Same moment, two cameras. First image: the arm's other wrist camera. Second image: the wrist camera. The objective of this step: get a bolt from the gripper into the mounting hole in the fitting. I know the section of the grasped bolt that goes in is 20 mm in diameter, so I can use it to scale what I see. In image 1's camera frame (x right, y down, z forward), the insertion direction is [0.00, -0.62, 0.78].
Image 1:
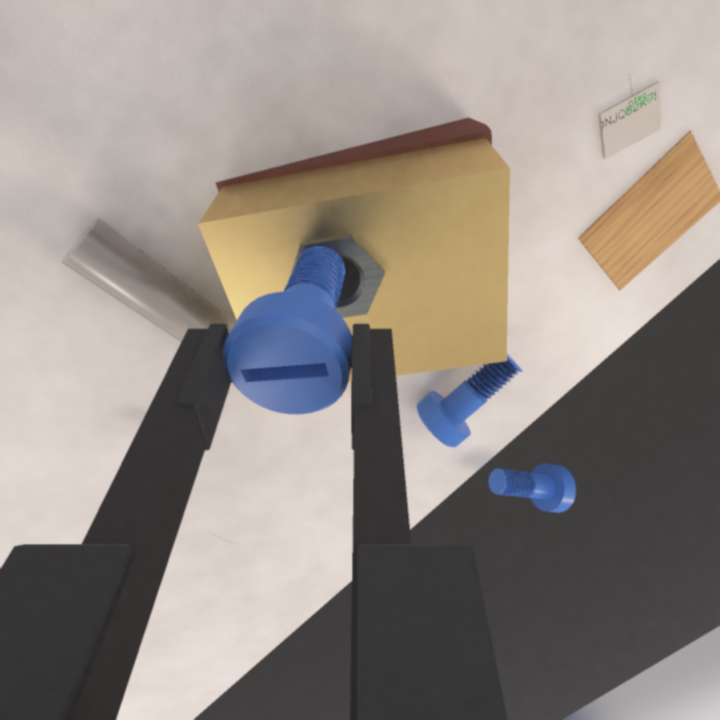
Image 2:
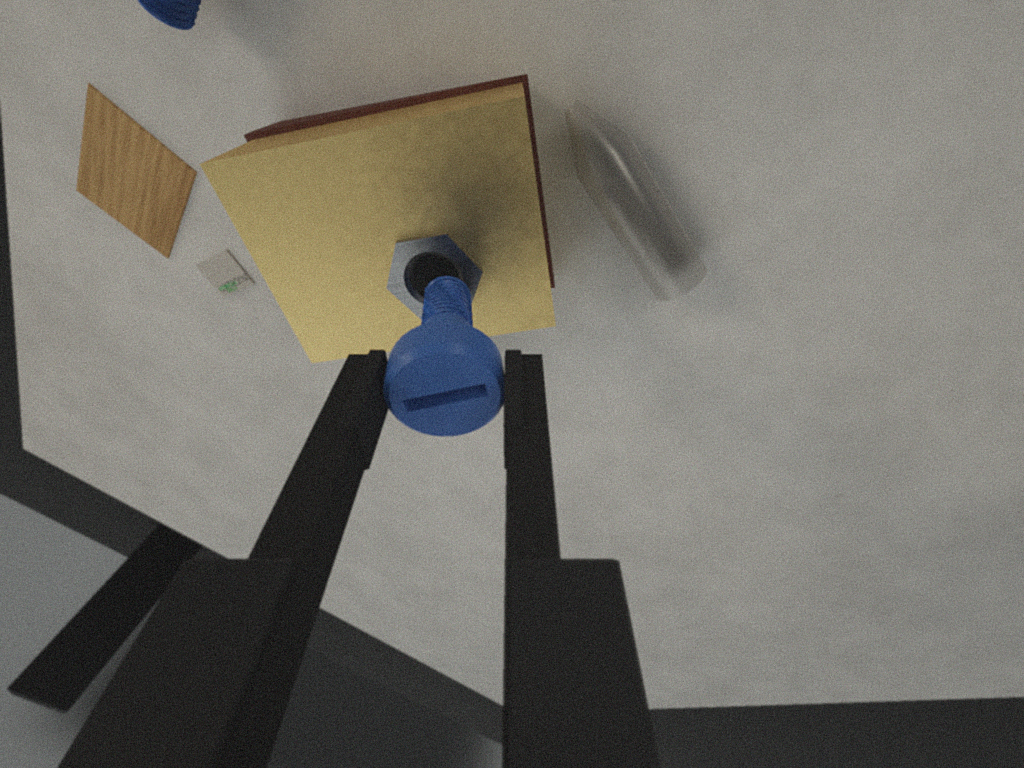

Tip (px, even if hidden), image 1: x=321, y=268
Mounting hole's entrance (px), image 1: x=335, y=281
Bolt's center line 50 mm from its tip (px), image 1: x=295, y=340
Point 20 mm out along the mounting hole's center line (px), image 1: x=333, y=307
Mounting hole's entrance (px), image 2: x=433, y=280
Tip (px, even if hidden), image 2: x=447, y=296
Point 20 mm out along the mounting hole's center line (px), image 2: x=426, y=303
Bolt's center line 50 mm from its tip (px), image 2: x=446, y=366
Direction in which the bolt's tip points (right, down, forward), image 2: [-0.10, -0.62, 0.77]
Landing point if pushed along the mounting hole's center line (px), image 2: x=448, y=295
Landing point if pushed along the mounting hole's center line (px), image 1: x=321, y=266

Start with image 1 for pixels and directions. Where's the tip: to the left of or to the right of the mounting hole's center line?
Left

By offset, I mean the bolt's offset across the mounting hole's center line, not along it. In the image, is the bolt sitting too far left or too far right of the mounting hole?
Left

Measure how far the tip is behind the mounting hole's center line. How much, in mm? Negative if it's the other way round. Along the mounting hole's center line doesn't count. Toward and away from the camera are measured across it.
-6.0

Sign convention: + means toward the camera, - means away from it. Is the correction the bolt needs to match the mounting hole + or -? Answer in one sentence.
The correction is -.

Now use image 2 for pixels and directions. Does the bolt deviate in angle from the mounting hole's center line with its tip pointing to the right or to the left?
Left

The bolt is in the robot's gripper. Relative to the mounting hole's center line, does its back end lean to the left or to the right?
Right

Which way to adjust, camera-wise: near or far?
Near.

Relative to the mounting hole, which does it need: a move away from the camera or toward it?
toward
